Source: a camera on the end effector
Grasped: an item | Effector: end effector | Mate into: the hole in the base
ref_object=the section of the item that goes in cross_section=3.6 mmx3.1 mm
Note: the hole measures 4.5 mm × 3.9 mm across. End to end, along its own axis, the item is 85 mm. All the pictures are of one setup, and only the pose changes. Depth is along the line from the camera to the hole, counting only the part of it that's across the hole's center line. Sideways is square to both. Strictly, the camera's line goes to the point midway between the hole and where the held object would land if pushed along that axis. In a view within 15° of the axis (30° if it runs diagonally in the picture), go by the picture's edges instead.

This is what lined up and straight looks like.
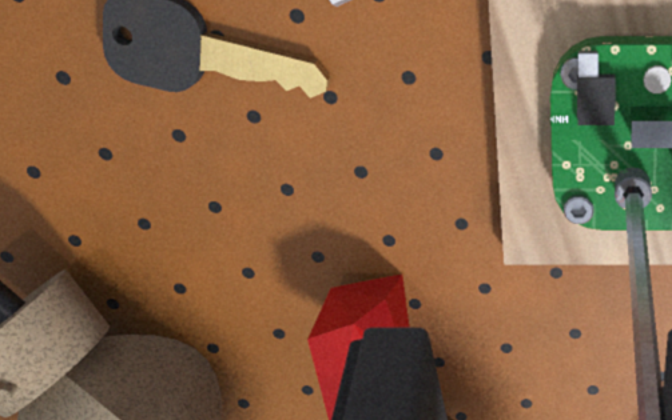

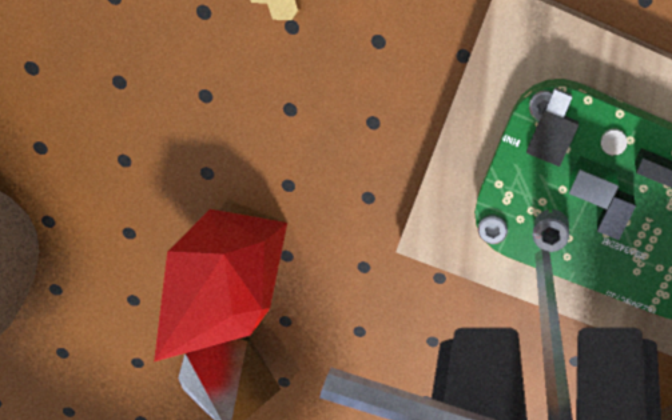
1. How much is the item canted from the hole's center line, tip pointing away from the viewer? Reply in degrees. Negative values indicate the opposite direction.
9
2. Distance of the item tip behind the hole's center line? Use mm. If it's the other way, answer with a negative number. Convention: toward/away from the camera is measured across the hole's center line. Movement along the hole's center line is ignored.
3.0
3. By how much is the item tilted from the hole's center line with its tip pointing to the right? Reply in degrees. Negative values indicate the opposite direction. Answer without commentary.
-3
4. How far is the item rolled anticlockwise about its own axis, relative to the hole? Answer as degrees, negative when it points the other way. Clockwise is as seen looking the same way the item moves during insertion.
1
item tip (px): (542, 256)
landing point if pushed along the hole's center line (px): (543, 248)

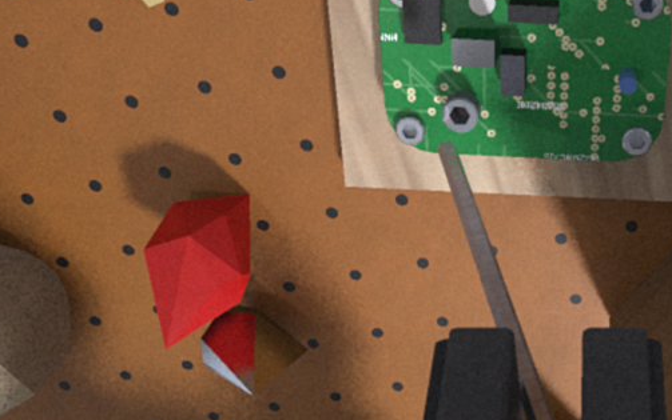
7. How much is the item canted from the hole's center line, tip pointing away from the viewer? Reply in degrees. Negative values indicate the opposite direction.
-3
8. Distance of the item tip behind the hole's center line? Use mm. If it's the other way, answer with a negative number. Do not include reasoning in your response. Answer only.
0.0
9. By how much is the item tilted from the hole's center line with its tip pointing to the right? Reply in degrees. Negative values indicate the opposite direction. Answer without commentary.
-21
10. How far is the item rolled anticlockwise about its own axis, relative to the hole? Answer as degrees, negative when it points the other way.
2
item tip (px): (446, 148)
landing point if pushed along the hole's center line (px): (459, 115)

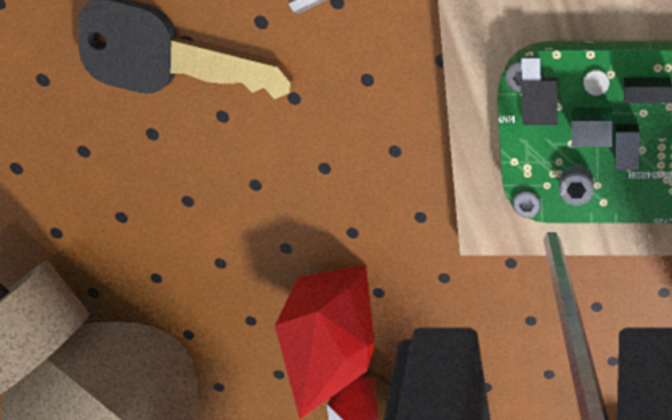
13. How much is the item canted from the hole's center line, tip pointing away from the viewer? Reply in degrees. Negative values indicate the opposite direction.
9
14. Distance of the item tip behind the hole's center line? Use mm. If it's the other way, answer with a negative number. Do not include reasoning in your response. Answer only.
4.2
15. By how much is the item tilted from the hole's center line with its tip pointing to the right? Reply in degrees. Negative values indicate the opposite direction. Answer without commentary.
-7
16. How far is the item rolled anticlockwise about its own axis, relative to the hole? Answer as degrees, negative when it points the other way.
0
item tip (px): (551, 238)
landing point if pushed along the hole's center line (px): (554, 206)

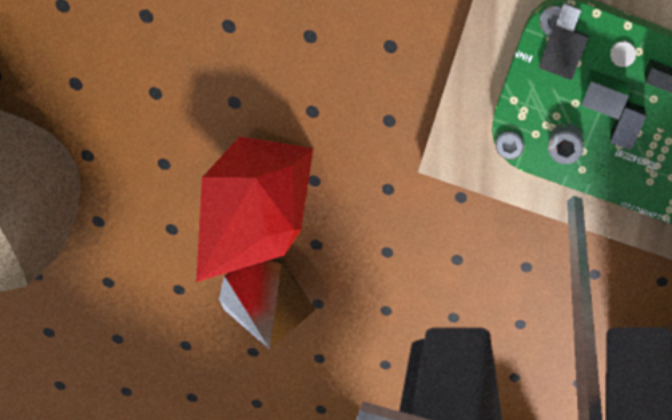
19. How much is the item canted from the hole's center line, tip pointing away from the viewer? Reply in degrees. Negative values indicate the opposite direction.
2
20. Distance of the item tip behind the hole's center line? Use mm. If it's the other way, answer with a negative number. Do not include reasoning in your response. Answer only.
4.1
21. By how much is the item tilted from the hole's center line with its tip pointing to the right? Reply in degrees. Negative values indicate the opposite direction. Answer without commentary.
-2
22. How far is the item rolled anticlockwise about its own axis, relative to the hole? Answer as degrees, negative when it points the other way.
-1
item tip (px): (575, 203)
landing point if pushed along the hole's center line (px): (575, 166)

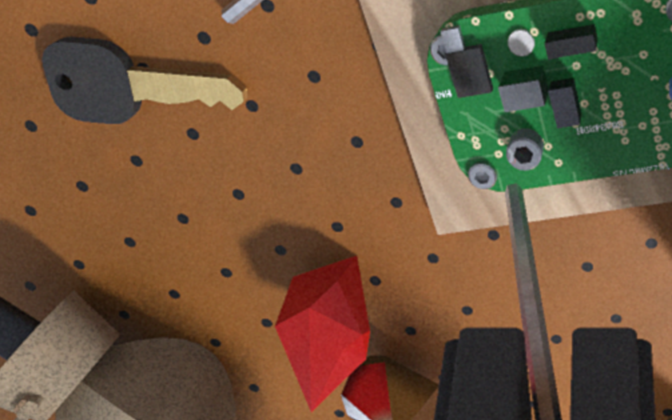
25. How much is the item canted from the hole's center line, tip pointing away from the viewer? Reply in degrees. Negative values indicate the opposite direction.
5
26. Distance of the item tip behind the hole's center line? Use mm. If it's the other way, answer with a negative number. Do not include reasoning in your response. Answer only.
0.3
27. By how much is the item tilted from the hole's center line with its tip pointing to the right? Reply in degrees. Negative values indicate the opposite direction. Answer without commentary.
-11
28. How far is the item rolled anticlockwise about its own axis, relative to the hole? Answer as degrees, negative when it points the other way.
-1
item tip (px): (513, 190)
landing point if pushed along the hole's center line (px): (523, 156)

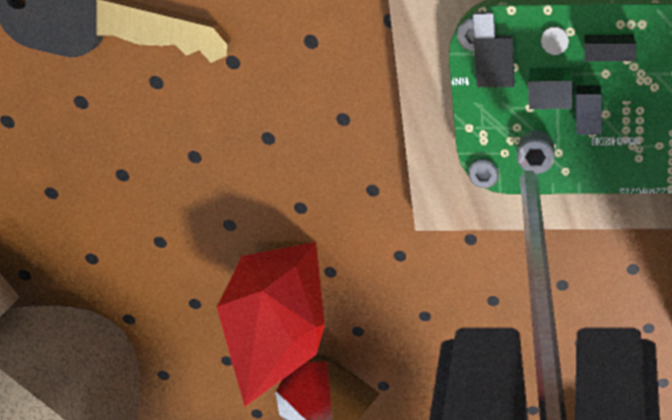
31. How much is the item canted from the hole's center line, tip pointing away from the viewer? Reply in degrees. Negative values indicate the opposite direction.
-3
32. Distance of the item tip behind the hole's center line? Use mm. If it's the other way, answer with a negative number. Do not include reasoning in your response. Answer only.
1.5
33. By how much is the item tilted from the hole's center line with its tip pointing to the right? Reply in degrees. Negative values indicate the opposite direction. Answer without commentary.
-6
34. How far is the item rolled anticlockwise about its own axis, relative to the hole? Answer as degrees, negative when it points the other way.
0
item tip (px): (528, 177)
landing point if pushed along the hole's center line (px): (530, 163)

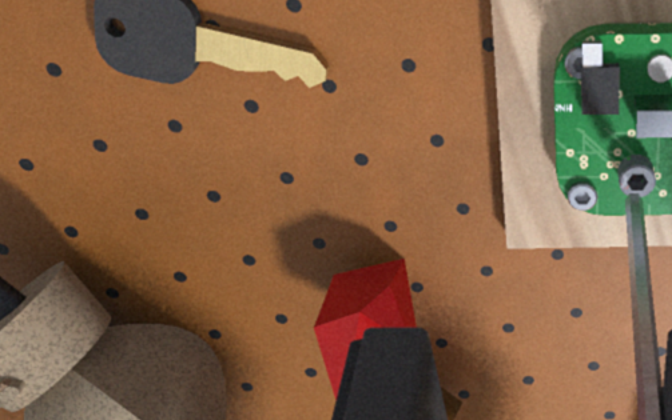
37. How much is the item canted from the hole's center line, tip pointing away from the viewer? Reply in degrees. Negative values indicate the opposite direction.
4
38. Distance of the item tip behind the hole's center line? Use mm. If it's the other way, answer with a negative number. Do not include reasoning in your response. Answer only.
1.0
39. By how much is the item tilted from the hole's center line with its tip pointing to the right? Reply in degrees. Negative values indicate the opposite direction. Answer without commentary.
1
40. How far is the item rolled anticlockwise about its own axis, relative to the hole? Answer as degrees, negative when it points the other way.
0
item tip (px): (633, 200)
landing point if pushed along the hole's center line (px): (631, 187)
